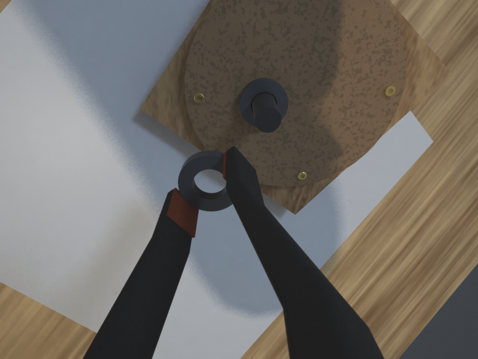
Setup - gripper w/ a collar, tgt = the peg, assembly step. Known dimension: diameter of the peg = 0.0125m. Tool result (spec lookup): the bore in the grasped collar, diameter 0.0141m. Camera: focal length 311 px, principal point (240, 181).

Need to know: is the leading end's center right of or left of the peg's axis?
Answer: Left
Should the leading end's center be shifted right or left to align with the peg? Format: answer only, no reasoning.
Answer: Right
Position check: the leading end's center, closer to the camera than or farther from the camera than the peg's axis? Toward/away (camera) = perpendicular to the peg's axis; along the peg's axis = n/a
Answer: Farther
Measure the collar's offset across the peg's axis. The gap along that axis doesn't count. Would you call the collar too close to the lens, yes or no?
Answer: No
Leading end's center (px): (211, 178)
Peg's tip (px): (268, 120)
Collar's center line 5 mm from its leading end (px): (210, 184)
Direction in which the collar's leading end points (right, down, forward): [-0.02, -0.49, 0.87]
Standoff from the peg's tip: 26.7 mm
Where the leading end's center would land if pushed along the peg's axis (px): (214, 150)
